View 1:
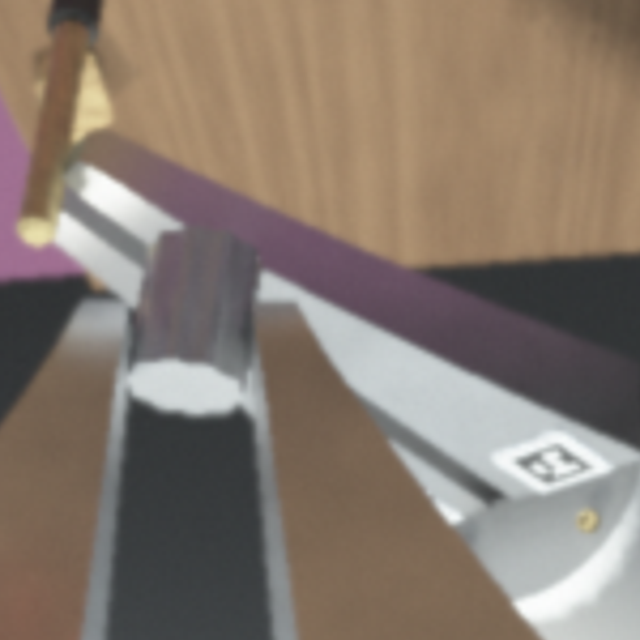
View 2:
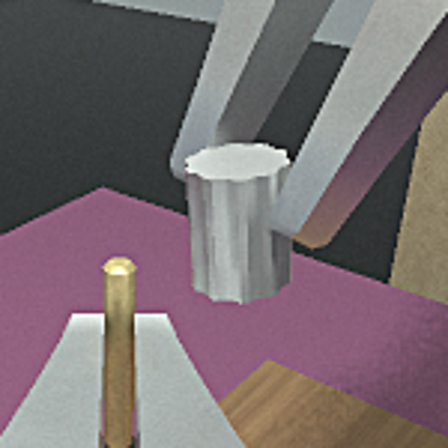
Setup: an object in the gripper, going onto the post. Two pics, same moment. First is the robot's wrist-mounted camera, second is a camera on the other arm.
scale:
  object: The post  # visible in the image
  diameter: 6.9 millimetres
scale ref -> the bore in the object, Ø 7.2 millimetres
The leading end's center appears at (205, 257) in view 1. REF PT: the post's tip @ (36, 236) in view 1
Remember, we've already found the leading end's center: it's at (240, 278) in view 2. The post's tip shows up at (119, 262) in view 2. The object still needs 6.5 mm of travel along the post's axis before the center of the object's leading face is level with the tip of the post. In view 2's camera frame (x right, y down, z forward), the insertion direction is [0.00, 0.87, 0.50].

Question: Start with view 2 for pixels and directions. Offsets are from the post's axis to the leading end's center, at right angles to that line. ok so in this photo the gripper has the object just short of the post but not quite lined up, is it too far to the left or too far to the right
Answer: too far to the right
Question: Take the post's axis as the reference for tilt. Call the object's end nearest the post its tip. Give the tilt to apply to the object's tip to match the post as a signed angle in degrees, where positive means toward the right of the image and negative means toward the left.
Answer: -6°
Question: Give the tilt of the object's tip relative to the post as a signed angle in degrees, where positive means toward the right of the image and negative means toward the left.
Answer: +6°
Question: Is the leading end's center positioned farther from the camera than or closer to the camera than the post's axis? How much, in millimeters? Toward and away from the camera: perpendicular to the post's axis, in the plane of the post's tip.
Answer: 17 mm closer
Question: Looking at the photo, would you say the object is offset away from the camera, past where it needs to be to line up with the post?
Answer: No
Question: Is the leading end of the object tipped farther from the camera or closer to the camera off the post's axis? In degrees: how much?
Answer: 0°
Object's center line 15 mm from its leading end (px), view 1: (191, 339)
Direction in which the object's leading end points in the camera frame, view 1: [0.15, -0.86, 0.48]
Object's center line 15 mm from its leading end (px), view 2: (238, 204)
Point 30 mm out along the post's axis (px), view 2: (120, 125)
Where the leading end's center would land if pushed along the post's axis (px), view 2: (238, 307)
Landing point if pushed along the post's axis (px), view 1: (207, 224)
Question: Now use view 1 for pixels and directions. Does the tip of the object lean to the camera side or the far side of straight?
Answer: It leans to the camera side, by 5°.
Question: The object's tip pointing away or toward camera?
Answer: toward
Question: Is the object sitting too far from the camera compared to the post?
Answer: No
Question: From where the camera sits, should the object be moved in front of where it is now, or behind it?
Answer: behind
